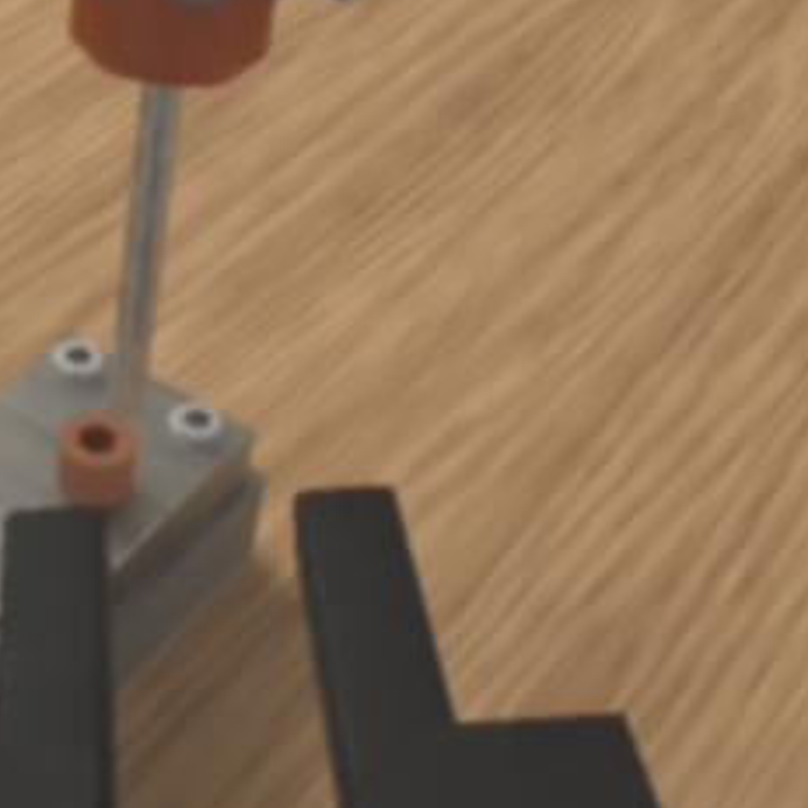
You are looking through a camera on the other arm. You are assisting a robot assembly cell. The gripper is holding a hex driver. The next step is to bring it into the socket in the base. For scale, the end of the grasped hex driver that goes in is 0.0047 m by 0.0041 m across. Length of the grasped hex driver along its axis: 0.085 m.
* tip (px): [124, 413]
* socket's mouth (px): [97, 438]
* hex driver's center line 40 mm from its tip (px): [163, 81]
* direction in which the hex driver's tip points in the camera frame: [-0.09, 0.93, 0.36]
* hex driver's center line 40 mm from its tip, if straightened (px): [152, 131]
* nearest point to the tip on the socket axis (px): [101, 400]
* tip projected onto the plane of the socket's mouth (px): [120, 451]

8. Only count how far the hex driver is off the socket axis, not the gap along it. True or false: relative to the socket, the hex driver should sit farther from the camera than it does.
True

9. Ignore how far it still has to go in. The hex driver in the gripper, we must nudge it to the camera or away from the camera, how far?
Away from the camera, 2 mm.

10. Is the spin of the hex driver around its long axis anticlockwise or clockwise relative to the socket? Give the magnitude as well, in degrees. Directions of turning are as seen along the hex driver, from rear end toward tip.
Hard to tell from this view: somewhere between 18° clockwise and 13° anticlockwise. A closer look or another angle would help.

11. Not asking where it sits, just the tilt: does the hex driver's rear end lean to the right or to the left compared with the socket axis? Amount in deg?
right, 1°

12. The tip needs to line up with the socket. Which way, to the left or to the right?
left

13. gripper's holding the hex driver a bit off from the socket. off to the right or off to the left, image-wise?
to the right

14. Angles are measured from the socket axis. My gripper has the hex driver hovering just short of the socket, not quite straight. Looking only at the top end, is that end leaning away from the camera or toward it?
Away from the camera.

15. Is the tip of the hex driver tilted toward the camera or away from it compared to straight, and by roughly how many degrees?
Toward the camera, 19°
